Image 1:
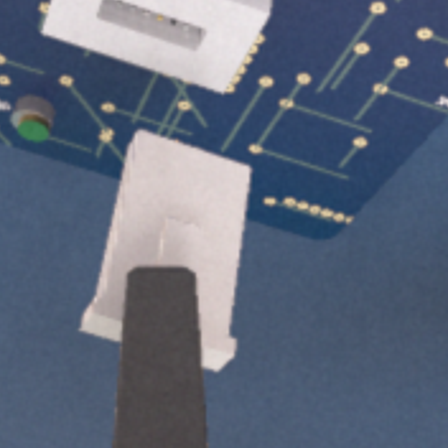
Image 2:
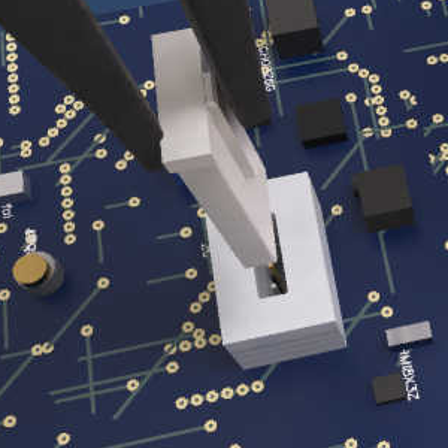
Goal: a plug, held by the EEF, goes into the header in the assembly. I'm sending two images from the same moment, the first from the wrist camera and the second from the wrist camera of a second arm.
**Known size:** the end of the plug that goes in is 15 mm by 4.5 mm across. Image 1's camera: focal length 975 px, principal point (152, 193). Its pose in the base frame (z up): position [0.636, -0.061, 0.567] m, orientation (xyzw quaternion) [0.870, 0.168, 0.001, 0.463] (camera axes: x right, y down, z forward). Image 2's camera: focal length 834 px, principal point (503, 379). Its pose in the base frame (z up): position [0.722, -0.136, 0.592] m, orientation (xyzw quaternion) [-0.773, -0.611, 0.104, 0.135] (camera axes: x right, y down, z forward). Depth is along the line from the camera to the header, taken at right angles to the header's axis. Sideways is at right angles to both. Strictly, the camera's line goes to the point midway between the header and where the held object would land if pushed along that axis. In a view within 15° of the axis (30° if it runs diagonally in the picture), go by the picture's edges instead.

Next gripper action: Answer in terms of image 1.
Move the plug 8 mm left and 2 mm to the far side. Then slide it straight in.
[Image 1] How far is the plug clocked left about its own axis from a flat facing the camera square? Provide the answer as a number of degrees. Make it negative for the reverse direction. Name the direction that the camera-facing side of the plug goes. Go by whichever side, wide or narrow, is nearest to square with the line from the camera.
-15
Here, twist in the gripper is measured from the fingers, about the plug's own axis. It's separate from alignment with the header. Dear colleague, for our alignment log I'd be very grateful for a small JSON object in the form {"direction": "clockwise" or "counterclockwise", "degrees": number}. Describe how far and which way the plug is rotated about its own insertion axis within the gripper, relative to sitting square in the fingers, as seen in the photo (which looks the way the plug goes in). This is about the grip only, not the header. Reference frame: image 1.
{"direction": "clockwise", "degrees": 19}
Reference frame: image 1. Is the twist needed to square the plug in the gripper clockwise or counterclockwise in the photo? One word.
counterclockwise
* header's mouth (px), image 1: (151, 23)
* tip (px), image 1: (189, 156)
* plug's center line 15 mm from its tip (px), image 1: (171, 259)
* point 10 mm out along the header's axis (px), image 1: (140, 76)
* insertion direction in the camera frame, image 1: [0.15, -0.81, 0.57]
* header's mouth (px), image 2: (266, 254)
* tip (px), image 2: (255, 217)
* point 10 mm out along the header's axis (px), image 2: (249, 223)
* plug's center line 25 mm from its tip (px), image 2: (183, 97)
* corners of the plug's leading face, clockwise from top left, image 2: (233, 174), (265, 167), (278, 263), (244, 270)
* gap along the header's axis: 23 mm
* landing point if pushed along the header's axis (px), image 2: (295, 292)
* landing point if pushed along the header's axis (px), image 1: (211, 25)
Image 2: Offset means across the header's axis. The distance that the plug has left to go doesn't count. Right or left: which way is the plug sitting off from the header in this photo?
right
